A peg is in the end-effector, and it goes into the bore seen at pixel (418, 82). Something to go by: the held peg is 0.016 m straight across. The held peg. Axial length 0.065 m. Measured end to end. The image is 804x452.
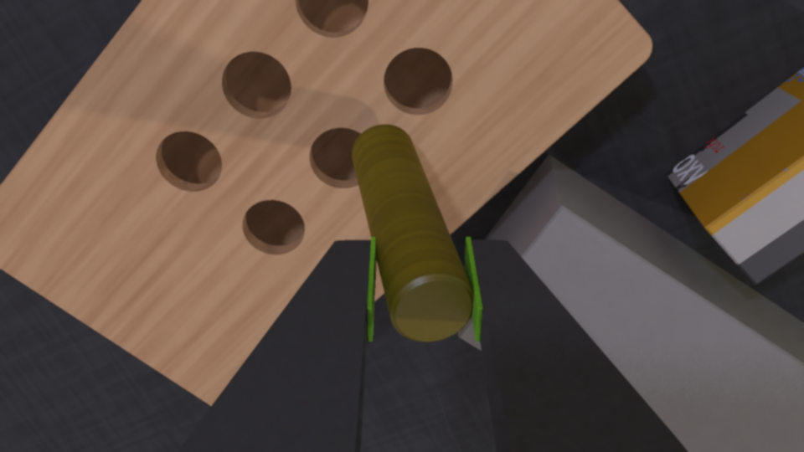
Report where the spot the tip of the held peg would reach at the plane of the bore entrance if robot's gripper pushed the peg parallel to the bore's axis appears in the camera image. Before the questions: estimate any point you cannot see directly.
(383, 134)
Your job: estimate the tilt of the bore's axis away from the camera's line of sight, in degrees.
17°
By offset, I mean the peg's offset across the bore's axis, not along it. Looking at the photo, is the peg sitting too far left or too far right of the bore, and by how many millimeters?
Too far left, 9 mm
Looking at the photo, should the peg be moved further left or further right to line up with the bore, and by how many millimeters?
Further right, 9 mm
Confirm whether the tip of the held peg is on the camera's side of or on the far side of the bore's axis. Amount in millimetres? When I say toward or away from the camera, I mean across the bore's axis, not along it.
Far side, 14 mm
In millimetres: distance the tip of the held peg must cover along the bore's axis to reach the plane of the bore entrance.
12 mm
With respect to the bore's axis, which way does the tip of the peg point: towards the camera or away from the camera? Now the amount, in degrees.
Towards, 5°
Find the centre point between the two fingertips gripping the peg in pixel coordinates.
(420, 252)
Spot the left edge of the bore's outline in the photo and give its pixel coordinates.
(383, 82)
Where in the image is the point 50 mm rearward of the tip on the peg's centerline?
(418, 264)
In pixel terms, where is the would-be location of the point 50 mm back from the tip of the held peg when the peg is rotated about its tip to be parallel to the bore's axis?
(377, 249)
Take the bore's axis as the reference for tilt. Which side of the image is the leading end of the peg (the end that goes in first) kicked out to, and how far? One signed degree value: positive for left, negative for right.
9°
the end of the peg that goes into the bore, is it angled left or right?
left
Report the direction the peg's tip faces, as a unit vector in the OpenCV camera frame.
[-0.16, -0.54, 0.82]
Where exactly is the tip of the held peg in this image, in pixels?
(382, 151)
